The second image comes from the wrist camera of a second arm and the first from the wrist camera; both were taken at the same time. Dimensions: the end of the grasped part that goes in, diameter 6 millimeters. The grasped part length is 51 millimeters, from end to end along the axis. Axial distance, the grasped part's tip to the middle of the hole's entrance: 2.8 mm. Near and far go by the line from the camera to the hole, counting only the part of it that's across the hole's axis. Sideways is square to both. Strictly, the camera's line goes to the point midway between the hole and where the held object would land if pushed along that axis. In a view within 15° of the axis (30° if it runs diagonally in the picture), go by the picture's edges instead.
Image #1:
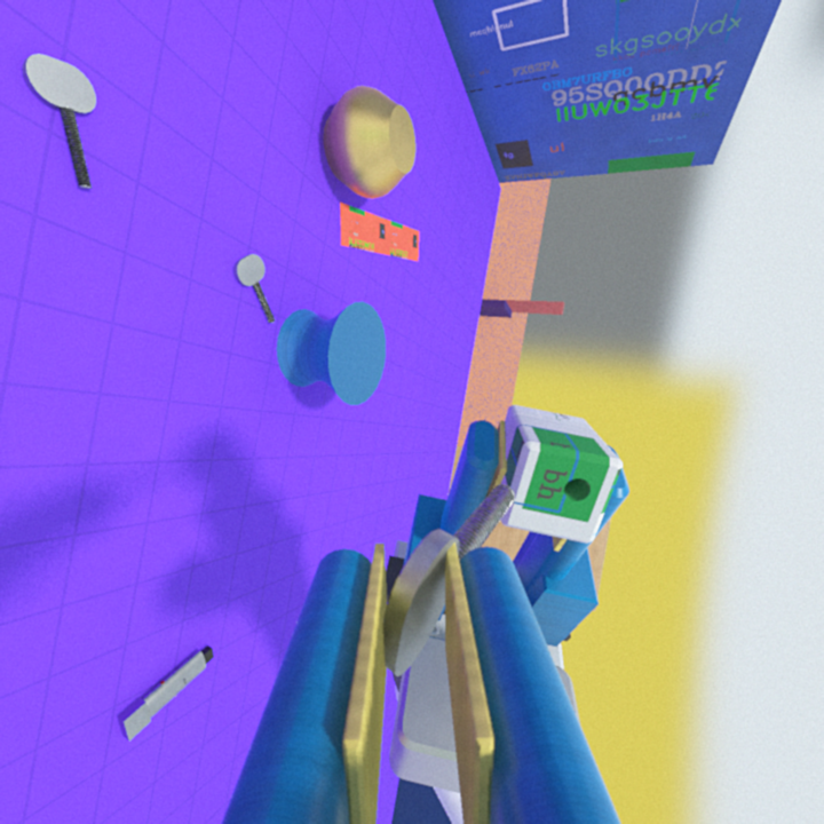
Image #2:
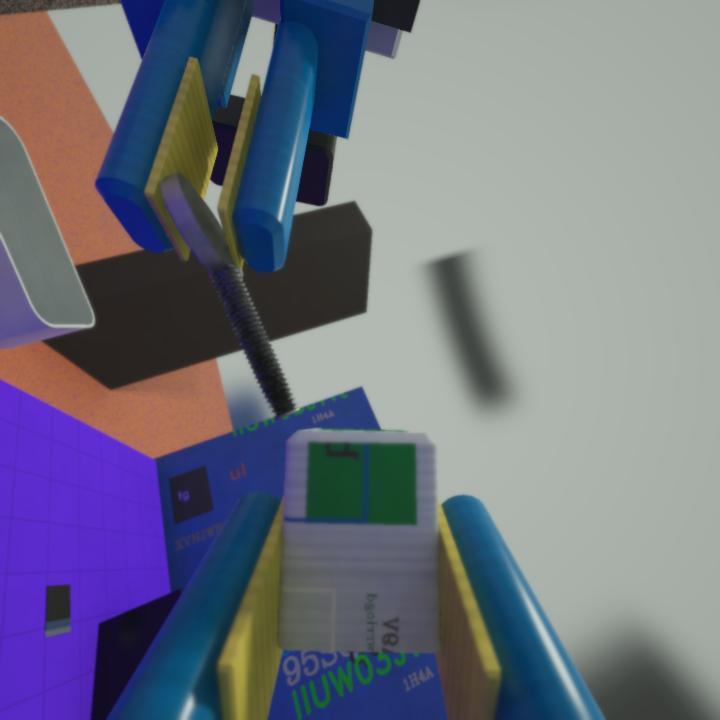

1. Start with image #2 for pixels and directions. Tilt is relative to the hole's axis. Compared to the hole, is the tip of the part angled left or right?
Right.
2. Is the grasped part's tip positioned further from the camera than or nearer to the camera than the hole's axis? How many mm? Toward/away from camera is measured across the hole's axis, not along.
2.6 mm nearer
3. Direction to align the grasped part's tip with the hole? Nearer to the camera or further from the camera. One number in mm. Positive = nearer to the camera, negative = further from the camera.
-2.6
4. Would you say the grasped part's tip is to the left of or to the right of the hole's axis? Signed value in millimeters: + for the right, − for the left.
-18.7
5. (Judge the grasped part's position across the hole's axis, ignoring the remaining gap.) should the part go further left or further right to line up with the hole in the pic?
further right
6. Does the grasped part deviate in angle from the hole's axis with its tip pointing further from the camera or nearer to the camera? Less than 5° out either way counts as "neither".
neither
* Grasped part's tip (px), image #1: [504, 494]
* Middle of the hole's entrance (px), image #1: [577, 489]
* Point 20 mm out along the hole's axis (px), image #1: [604, 537]
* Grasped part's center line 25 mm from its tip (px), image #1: [462, 547]
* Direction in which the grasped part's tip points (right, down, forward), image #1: [0.53, -0.28, 0.80]
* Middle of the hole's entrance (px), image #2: [377, 430]
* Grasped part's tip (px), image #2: [287, 415]
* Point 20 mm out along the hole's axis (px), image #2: [378, 338]
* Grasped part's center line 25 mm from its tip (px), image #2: [238, 305]
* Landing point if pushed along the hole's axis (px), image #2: [286, 429]
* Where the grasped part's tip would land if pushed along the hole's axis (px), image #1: [503, 488]
